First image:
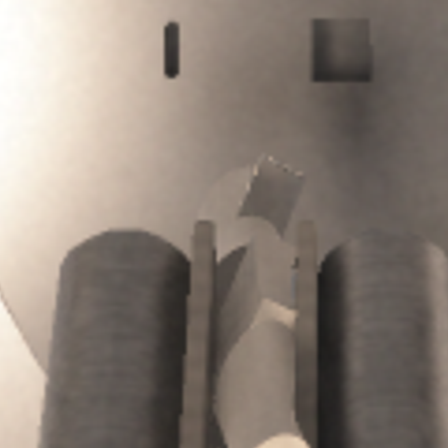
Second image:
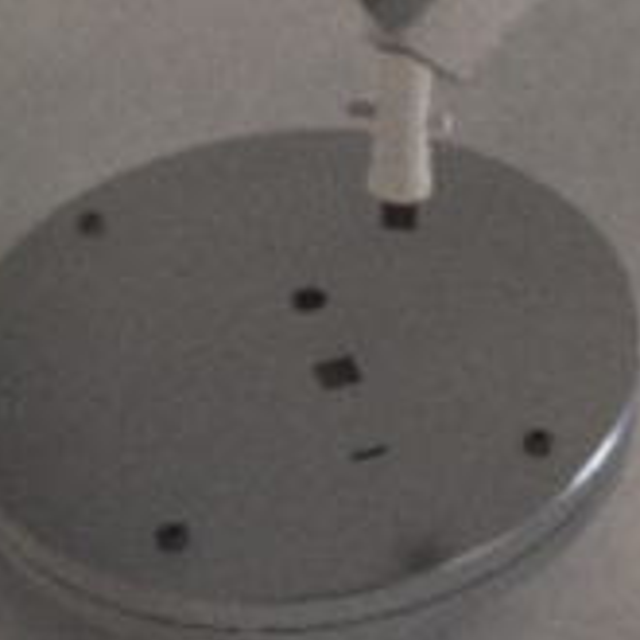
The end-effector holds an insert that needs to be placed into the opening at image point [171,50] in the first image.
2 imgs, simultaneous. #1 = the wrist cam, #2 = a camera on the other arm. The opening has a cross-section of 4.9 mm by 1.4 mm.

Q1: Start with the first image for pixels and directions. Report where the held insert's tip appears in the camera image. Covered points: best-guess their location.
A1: (240, 197)
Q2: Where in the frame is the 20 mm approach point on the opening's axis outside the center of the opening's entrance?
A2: (154, 76)
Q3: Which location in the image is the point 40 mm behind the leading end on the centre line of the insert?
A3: (258, 393)
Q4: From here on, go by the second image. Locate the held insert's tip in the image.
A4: (399, 228)
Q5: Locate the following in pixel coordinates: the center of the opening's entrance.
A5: (368, 453)
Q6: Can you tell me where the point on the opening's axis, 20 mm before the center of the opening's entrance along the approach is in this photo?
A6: (357, 335)
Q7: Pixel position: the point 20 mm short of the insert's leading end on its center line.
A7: (402, 76)
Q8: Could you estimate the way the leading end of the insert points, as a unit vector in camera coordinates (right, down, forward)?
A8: [-0.07, 0.80, 0.60]
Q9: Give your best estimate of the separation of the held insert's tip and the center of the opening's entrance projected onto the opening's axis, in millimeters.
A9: 28 mm
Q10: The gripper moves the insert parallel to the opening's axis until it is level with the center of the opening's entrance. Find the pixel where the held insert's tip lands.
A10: (410, 399)
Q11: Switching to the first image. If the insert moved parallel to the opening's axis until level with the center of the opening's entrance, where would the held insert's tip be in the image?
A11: (252, 140)
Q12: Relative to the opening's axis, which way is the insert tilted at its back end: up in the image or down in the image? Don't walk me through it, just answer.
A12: Down
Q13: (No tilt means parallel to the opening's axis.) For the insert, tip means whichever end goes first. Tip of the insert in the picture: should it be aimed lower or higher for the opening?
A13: lower
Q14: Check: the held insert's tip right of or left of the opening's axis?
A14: Right
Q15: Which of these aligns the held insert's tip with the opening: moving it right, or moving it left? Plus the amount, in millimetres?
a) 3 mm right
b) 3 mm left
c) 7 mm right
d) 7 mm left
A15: d
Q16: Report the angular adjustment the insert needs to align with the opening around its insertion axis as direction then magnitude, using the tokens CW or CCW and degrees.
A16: CCW 24
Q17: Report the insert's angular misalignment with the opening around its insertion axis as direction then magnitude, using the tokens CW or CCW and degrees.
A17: CW 24
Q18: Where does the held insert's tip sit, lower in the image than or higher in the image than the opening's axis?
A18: Lower
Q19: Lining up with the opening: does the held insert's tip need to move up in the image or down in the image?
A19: Up
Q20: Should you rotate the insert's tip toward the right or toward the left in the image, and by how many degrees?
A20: Toward the right, 4°
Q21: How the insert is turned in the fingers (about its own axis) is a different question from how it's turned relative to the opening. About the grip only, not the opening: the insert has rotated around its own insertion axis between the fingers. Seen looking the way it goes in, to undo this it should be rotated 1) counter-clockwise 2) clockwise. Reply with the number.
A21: 1
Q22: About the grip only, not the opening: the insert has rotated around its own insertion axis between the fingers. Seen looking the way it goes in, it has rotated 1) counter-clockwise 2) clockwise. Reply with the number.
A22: 2
